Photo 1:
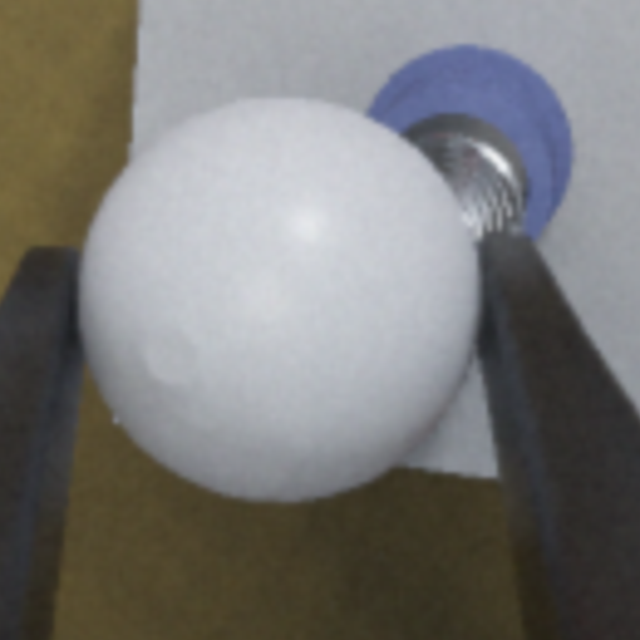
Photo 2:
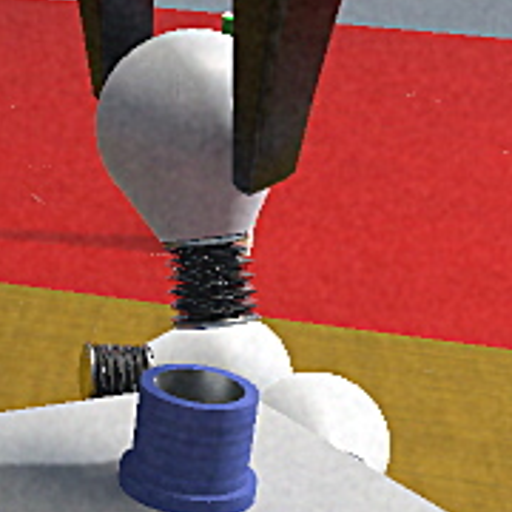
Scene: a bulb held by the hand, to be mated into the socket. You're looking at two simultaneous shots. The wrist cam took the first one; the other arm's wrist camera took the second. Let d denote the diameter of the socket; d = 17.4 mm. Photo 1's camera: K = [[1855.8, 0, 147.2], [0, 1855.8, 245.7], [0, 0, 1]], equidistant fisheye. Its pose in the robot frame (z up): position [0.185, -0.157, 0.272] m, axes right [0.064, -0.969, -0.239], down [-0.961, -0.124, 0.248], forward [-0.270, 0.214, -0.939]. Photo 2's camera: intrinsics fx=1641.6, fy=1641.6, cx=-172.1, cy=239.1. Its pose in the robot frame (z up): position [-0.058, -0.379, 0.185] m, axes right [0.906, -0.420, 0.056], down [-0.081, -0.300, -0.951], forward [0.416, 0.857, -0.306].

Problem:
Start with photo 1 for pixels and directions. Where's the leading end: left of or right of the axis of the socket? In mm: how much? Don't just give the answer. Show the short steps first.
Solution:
Leading end at (457, 208), socket at (453, 187)
Gap along the axis ≈ 13.2 mm
Pushed straight in, it lands at (466, 182)
Its miss has a component of 12.8 px right
Scale that way ≈ 8.7 px/mm
Offset = 12.8 / 8.7 = 1.5 mm
So: Right, 1.5 mm
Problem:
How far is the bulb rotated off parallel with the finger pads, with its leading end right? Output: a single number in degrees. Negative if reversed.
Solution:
30
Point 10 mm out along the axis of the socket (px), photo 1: (445, 207)
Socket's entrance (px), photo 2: (199, 385)
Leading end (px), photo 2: (216, 324)
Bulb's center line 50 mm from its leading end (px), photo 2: (183, 64)
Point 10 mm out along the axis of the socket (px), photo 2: (206, 337)
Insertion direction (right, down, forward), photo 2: [-0.06, 0.95, 0.31]
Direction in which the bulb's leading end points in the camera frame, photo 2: [0.13, 0.99, 0.01]
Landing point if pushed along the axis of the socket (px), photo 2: (207, 388)
